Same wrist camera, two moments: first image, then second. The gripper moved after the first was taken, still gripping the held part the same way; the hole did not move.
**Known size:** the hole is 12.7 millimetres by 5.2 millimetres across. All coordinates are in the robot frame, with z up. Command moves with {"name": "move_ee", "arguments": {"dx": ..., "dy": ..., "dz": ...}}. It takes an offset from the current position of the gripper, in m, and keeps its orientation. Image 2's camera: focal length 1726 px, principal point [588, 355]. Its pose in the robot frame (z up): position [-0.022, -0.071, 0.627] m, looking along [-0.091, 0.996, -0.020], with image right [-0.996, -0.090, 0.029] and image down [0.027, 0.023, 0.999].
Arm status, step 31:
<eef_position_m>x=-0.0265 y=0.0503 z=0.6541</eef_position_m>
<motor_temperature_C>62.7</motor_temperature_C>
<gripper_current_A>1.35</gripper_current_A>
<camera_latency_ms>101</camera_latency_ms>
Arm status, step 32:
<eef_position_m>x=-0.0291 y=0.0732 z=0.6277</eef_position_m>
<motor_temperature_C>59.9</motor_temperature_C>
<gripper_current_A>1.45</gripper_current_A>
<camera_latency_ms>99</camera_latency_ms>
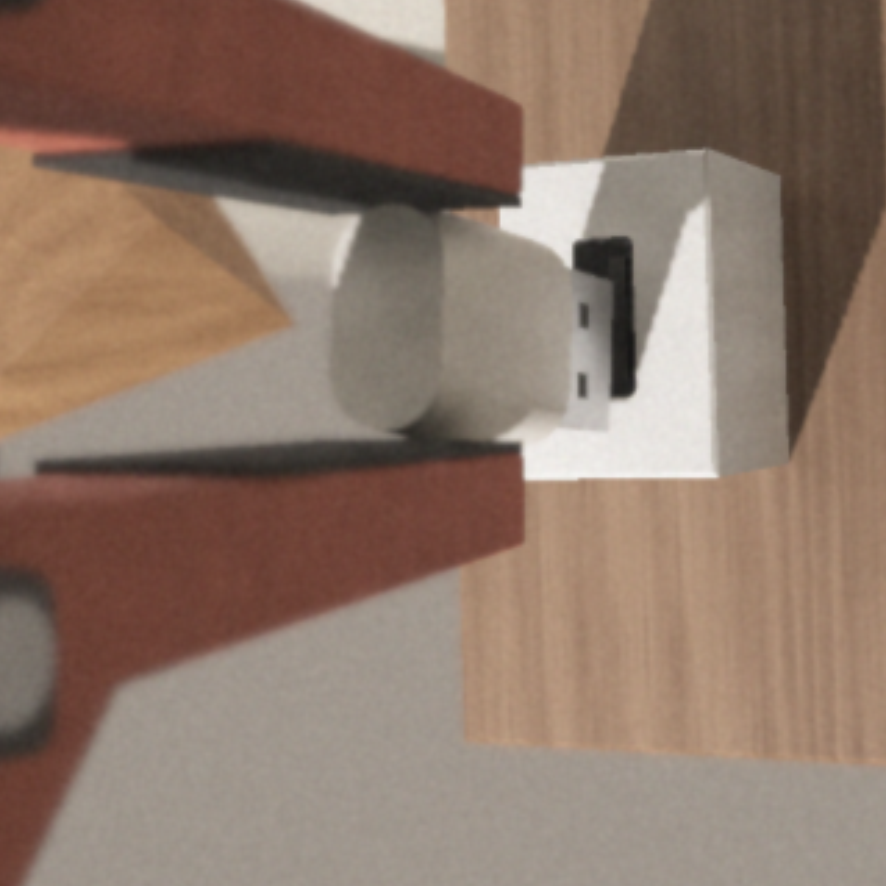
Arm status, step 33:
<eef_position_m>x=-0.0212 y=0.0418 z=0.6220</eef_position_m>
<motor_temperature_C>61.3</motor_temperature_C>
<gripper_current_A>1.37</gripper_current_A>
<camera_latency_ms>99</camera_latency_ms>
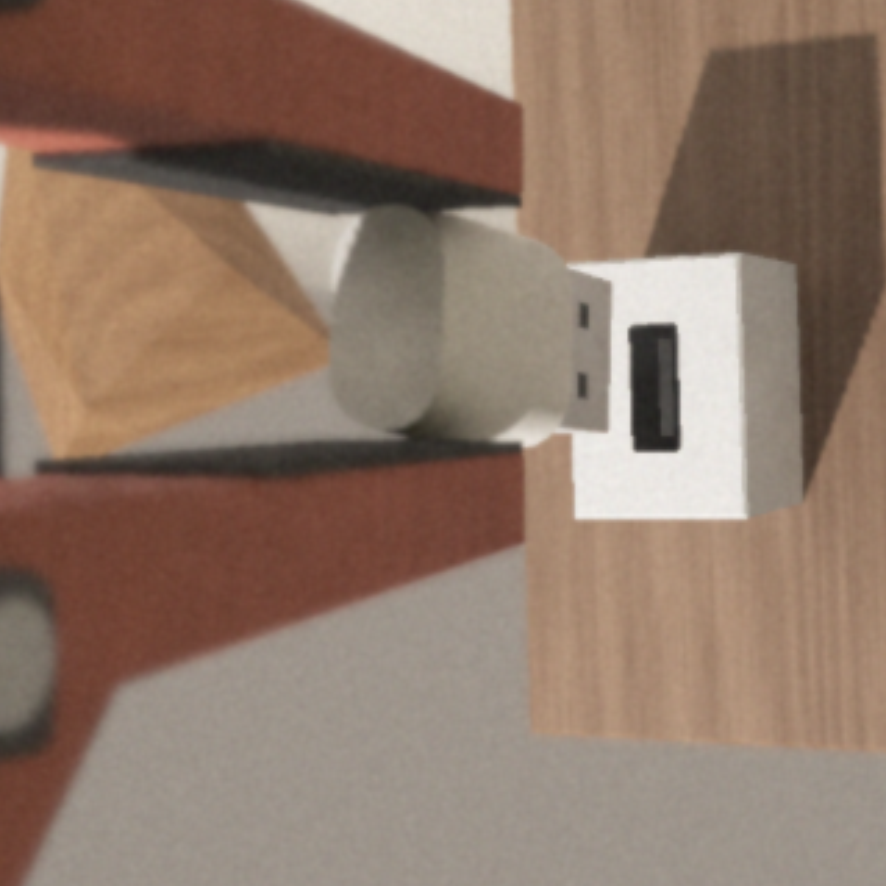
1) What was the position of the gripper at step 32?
x=-0.0291 y=0.0732 z=0.6277
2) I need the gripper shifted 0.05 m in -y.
{"name": "move_ee", "arguments": {"dx": 0.0000, "dy": -0.0500, "dz": 0.0000}}
